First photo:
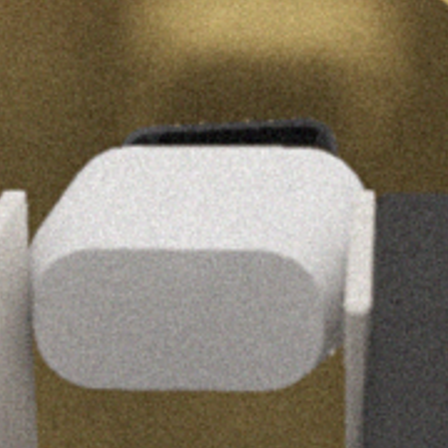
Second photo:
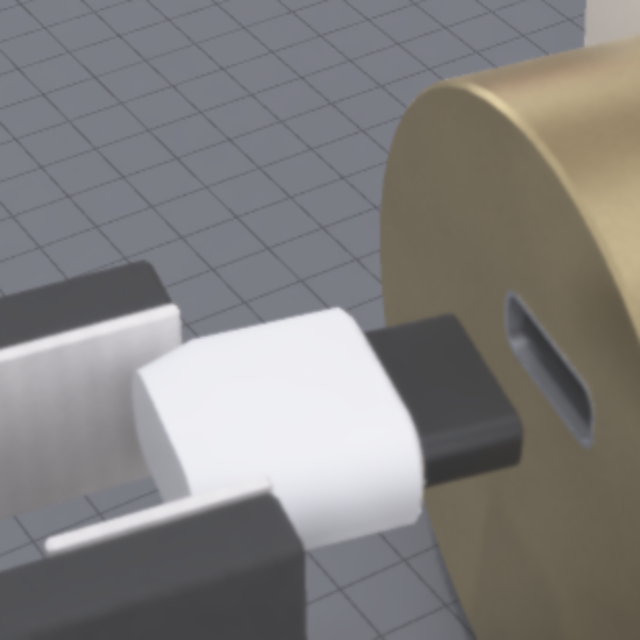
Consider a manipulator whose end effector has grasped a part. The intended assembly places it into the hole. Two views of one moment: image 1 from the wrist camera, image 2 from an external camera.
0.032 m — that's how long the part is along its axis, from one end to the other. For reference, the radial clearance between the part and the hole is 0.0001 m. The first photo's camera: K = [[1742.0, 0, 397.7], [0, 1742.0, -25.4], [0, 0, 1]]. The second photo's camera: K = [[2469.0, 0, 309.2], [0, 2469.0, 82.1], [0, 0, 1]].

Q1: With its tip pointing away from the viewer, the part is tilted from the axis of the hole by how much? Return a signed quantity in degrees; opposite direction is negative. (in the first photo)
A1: 1
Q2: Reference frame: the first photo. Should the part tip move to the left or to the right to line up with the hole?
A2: left
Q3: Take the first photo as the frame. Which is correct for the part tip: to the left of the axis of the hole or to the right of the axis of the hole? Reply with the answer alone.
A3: right
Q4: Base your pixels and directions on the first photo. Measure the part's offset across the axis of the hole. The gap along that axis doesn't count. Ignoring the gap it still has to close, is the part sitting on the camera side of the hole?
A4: Yes
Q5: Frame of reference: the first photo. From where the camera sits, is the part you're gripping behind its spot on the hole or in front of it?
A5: In front
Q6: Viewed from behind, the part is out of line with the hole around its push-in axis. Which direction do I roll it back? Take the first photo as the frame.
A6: Counterclockwise
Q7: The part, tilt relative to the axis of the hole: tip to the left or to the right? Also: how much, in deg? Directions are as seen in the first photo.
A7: right, 2°
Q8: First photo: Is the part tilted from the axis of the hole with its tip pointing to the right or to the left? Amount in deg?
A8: right, 2°
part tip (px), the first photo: [235, 178]
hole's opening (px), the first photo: [230, 163]
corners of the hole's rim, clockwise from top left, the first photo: [125, 134], [328, 123], [333, 192], [132, 203]
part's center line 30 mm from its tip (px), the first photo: [182, 309]
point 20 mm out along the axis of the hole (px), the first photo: [204, 244]
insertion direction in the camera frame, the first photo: [0.01, -0.21, 0.98]
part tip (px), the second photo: [485, 387]
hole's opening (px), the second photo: [548, 367]
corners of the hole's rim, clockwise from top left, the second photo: [508, 288], [592, 397], [590, 451], [507, 339]
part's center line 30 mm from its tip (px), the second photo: [181, 458]
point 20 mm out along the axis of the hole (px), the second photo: [355, 421]
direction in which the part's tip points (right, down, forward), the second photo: [0.94, -0.18, 0.29]
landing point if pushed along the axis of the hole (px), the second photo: [554, 367]
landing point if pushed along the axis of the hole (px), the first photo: [243, 152]
